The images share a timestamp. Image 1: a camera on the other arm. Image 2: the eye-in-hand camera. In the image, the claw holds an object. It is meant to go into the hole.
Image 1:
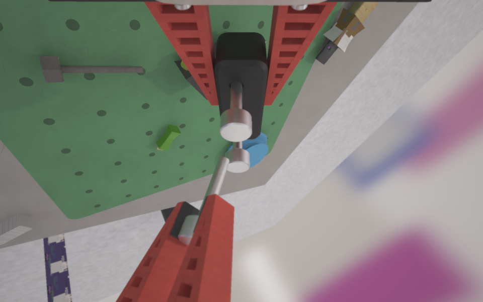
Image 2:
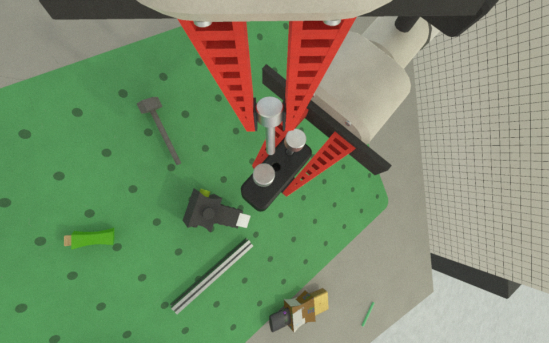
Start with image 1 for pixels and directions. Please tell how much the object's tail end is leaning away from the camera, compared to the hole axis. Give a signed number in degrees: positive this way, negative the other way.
-7
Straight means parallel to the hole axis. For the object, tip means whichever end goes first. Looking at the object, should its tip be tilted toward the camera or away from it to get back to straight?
toward
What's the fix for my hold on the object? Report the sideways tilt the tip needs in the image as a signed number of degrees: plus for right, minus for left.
-14°
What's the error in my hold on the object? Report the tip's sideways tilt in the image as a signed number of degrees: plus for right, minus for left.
14°
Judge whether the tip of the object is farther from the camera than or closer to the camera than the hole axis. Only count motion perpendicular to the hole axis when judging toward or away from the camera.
farther
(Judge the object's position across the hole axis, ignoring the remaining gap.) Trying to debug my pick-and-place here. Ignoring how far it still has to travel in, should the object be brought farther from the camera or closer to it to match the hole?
Closer
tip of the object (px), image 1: (224, 160)
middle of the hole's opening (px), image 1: (237, 108)
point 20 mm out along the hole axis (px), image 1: (236, 140)
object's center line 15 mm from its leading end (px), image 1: (214, 187)
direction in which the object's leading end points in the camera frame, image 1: [0.22, -0.76, 0.61]
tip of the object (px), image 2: (270, 151)
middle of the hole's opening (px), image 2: (276, 166)
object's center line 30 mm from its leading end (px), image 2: (269, 119)
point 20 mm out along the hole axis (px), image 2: (279, 158)
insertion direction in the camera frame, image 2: [-0.10, 0.24, 0.97]
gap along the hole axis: 29.6 mm
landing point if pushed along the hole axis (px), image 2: (267, 164)
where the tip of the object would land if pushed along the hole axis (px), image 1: (226, 112)
